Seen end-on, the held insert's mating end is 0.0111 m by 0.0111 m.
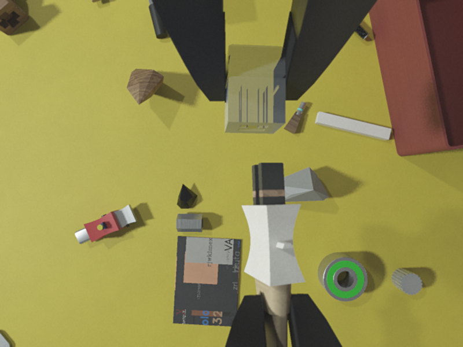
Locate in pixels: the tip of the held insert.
(267, 164)

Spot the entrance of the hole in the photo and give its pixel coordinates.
(252, 128)

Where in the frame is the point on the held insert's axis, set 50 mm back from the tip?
(272, 274)

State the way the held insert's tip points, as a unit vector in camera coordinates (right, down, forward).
[-0.03, -0.99, 0.10]

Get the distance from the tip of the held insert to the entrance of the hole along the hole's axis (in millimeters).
17 mm

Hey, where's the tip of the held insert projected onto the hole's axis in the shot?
(252, 164)

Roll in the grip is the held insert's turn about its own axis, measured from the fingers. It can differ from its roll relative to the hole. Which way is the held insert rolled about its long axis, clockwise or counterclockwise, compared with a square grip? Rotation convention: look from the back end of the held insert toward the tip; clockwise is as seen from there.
clockwise

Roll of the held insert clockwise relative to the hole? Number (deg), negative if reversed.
14.2

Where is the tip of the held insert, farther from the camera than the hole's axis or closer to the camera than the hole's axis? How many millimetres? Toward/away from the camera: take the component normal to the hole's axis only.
Can't tell exactly from this view: somewhere between 5 mm closer and 6 mm farther. I'd look again from closer, or from another side.

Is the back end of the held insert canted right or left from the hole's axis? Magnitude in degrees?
right, 2.7°

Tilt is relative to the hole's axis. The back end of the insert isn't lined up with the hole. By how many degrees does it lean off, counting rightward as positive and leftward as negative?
+2.7°

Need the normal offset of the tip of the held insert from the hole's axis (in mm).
7 mm
